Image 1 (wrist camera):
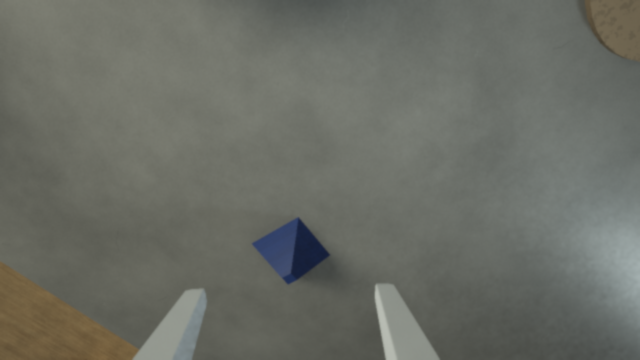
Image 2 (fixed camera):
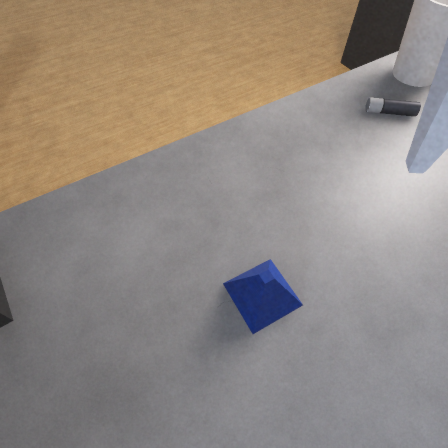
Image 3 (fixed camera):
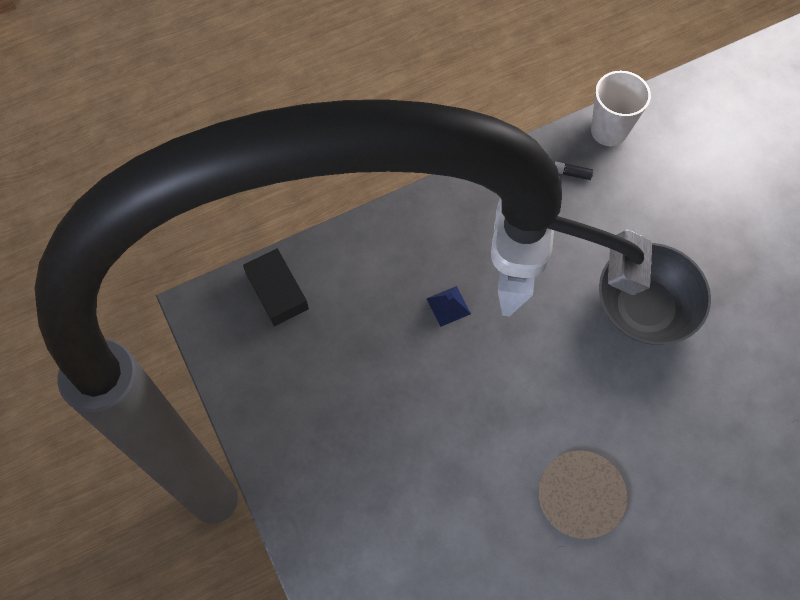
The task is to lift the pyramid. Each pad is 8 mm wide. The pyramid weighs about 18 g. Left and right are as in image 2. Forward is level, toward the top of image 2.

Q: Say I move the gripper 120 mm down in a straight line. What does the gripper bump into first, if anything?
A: The table
